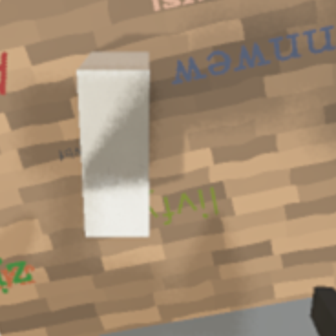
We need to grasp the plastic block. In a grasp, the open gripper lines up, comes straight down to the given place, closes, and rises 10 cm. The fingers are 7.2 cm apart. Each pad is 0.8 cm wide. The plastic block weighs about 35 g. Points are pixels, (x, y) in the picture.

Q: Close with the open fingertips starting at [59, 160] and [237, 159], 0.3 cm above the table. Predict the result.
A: It's held firmly, and lifts cleanly.
